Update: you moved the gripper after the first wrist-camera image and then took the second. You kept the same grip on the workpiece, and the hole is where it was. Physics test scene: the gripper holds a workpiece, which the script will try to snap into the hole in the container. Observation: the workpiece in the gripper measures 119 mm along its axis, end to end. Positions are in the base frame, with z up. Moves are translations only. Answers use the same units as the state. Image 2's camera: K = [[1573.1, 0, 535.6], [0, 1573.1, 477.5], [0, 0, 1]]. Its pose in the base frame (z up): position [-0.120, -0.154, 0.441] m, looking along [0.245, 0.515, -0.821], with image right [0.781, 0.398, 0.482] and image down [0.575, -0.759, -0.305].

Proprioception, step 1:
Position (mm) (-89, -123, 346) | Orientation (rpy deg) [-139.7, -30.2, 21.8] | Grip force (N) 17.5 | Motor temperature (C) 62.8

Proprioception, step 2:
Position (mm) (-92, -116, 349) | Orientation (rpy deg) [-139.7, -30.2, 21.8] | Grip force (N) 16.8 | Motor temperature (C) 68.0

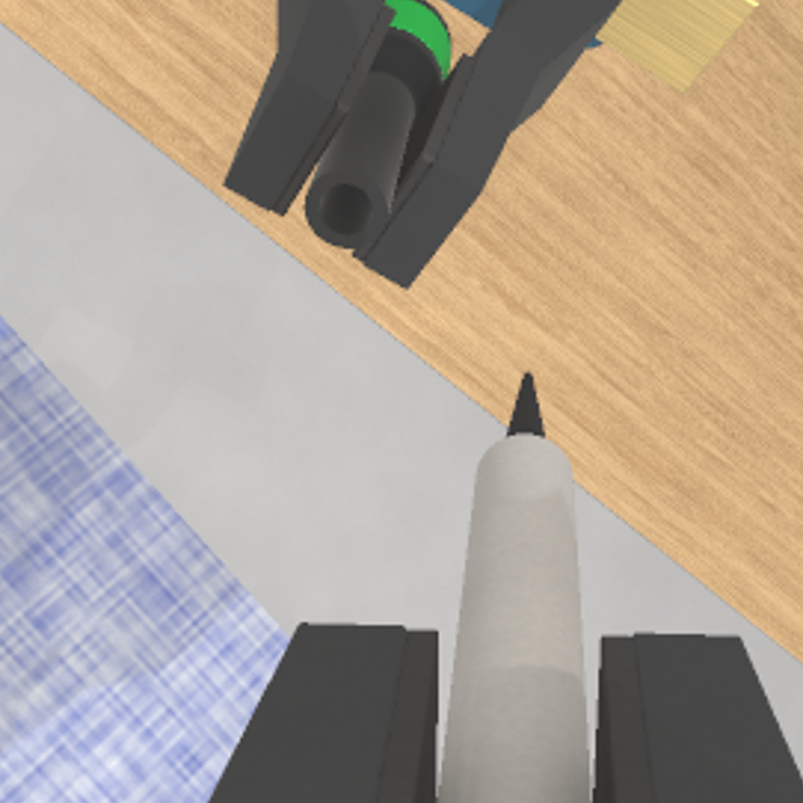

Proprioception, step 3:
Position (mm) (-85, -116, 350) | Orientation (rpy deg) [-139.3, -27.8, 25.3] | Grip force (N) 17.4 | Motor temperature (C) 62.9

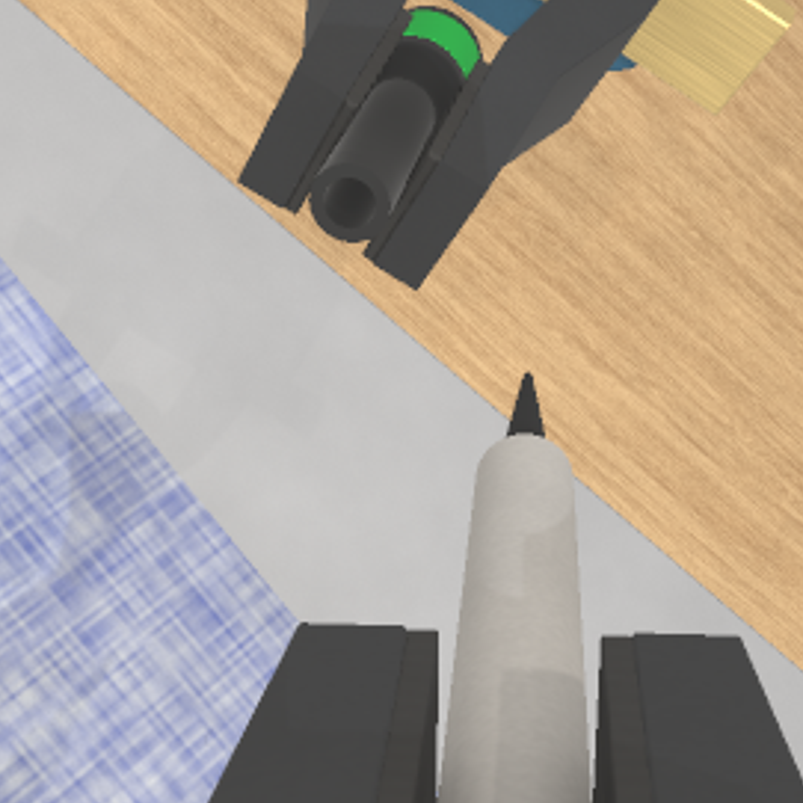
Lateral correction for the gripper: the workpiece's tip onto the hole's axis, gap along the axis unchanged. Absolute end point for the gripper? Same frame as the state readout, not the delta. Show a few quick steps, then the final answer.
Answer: Now at (-85, -116, 350)
Move by (-31, 2, 3)
x: -85 - 31 = -116
y: -116 + 2 = -114
z: 350 + 3 = 353
Final answer: (-116, -114, 353)
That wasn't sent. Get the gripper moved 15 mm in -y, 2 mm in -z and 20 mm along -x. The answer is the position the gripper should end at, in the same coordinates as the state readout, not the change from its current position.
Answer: (-105, -131, 348)
